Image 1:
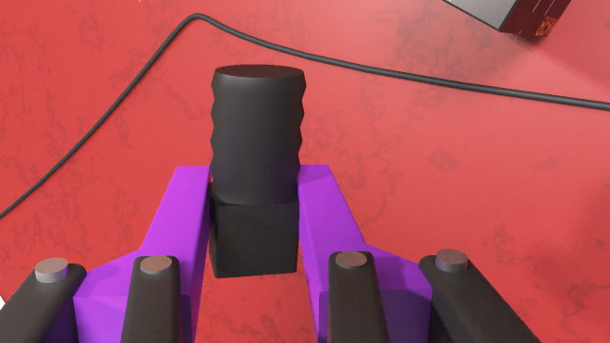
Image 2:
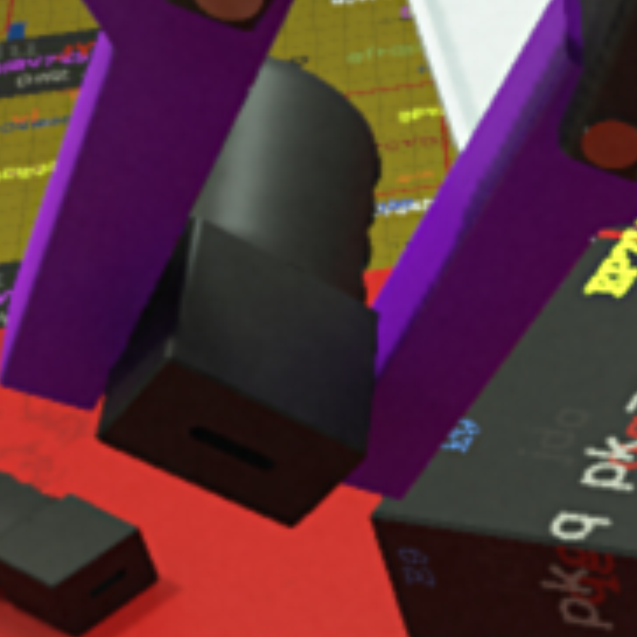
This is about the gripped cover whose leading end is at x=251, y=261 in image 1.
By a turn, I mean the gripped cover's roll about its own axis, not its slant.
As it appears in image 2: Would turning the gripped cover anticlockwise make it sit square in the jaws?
Yes
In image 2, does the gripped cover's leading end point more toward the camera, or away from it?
Toward
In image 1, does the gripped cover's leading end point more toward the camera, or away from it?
Away
